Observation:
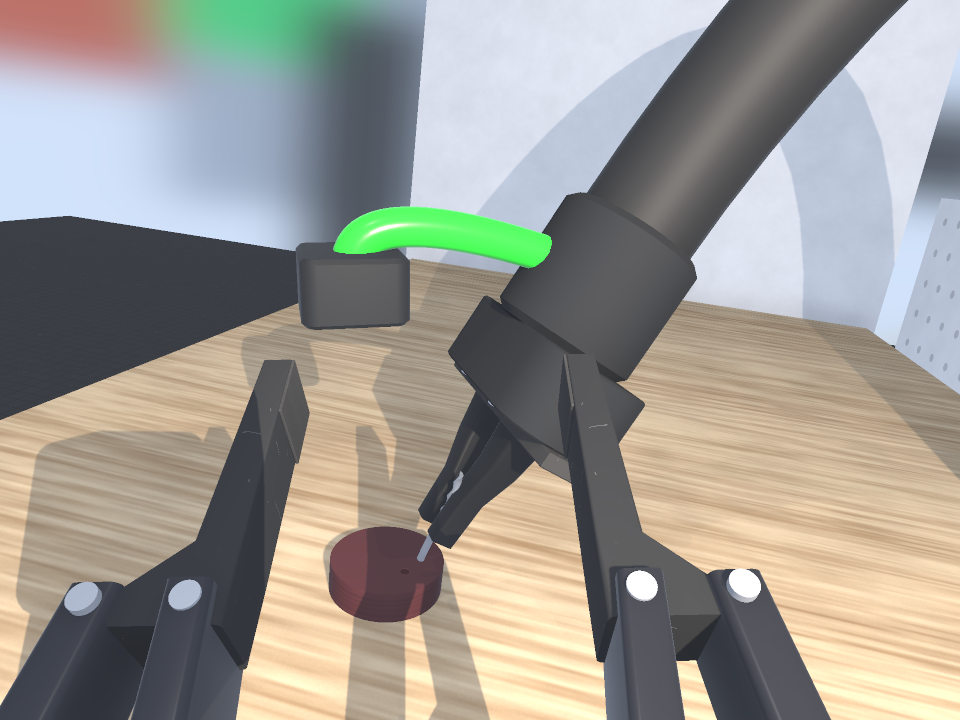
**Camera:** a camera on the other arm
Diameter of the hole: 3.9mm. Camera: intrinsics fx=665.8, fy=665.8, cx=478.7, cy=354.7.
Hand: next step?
Tilt the gripped drill bit's back end 13.7° left and 16.0° farther from the camera, pivoting on its lower end. Shift the gripped drill bit 6 mm left and 7 mm farther from the camera. Then push it straight in.
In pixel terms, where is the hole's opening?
(404, 571)
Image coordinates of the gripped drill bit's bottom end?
(420, 558)
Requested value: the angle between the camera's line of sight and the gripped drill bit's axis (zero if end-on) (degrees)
41.6°
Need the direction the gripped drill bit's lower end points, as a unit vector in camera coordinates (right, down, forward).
[-0.35, 0.78, 0.51]
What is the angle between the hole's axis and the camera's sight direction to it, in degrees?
54.5°
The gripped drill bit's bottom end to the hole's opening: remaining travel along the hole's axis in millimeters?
12 mm
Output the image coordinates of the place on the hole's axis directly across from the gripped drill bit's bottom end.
(407, 548)
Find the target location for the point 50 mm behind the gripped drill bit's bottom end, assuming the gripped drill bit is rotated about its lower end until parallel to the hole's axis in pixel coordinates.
(430, 454)
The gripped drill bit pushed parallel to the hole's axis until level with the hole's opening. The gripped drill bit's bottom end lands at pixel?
(417, 582)
